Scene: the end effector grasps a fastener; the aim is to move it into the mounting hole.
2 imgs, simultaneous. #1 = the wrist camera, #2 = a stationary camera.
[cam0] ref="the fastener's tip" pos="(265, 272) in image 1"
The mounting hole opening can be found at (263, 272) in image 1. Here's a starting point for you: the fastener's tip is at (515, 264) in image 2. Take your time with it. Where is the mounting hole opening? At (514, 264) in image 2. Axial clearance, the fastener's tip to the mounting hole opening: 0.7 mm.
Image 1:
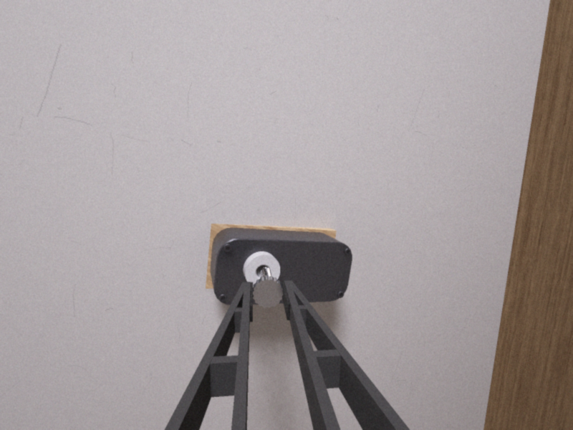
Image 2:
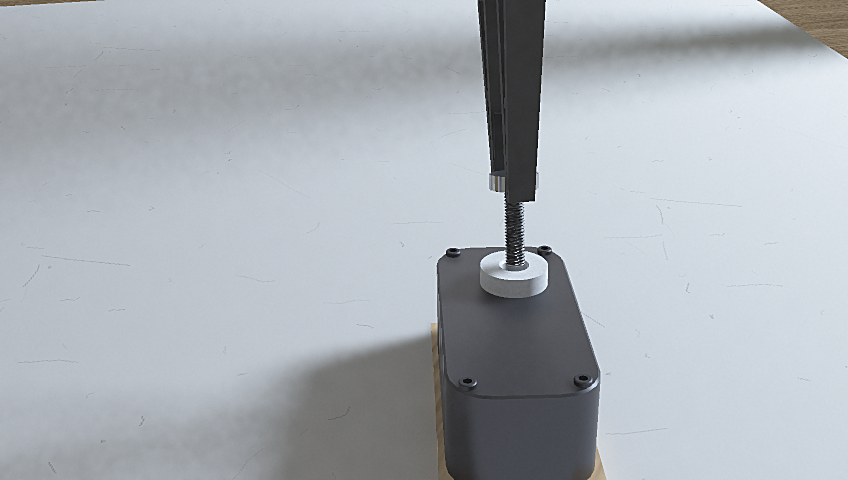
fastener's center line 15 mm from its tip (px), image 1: (266, 282)
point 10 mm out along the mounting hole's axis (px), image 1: (267, 278)
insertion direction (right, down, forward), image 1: [-0.33, -0.17, 0.93]
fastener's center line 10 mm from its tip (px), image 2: (514, 231)
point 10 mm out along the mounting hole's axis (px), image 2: (514, 234)
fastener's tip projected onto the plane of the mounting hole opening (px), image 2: (515, 266)
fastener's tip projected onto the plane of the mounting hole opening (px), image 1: (265, 271)
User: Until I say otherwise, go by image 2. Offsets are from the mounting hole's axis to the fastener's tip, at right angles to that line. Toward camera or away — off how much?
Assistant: 1.3 mm toward the camera.
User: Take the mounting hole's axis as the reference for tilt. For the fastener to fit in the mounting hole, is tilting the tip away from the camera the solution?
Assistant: Yes
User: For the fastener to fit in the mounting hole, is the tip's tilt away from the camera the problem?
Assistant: No
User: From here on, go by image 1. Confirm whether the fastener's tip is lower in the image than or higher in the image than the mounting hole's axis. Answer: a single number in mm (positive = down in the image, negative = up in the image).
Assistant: 0.0
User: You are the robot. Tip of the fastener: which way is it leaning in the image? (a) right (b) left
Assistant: a
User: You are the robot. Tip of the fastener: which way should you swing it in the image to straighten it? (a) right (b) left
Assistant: b
